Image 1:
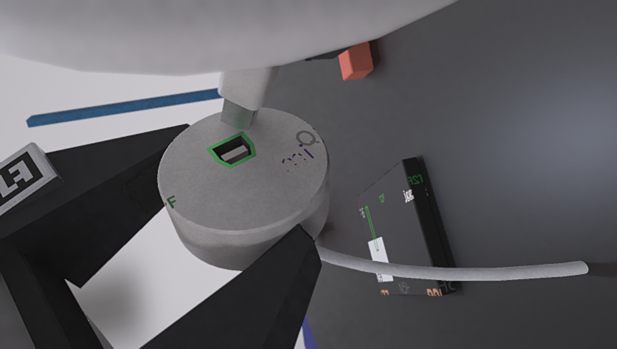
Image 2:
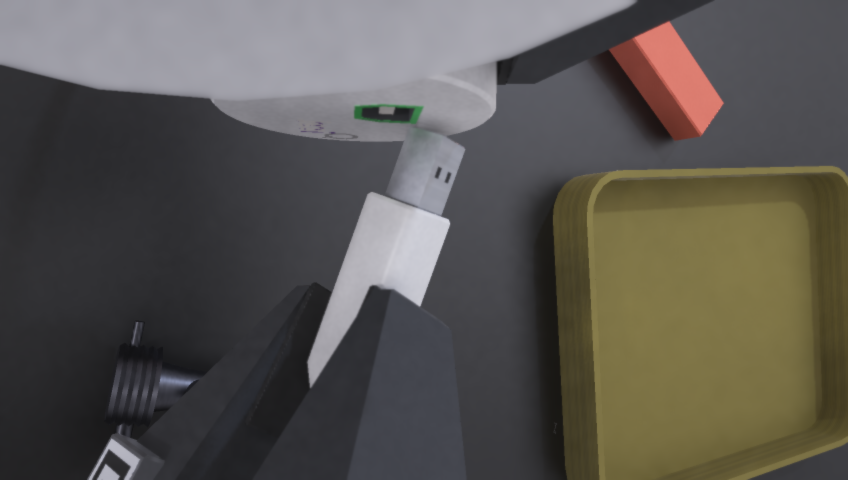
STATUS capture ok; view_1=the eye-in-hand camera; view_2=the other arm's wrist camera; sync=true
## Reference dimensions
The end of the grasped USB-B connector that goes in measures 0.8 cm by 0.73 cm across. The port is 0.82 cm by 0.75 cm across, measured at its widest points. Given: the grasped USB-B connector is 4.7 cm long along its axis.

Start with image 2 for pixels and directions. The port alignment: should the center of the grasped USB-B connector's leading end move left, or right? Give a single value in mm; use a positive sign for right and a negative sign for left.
-8
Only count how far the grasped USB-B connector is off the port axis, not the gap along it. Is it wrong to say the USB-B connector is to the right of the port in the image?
No
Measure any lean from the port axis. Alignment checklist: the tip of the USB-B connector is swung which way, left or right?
right
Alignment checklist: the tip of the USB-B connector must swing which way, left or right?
left
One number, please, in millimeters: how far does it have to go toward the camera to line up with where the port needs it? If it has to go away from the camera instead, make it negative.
+7 mm
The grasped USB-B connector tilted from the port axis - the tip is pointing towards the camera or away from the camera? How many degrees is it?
Towards, 6°
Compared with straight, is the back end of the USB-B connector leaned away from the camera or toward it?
Away from the camera
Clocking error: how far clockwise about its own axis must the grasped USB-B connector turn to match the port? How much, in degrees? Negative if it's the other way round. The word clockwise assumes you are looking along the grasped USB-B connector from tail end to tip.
36
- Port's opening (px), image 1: (233, 150)
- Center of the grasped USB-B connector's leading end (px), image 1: (239, 117)
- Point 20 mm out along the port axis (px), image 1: (219, 85)
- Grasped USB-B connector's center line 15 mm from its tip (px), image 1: (248, 78)
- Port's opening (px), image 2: (387, 113)
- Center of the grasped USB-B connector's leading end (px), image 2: (436, 135)
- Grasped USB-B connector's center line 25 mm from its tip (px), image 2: (383, 281)
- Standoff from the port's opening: 1 mm
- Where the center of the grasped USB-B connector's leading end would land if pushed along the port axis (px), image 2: (436, 126)
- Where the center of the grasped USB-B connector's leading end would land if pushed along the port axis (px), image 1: (240, 121)
